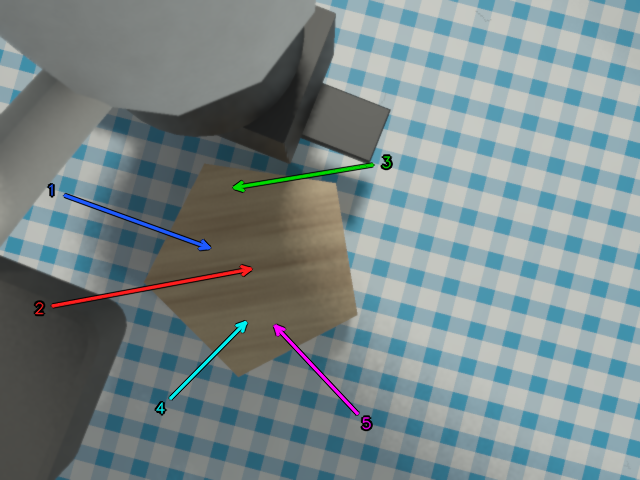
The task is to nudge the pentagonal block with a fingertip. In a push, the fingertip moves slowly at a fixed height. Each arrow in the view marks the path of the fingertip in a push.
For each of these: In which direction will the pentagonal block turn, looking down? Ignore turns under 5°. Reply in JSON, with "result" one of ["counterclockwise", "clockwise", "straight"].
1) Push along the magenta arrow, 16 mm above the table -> {"result": "clockwise"}
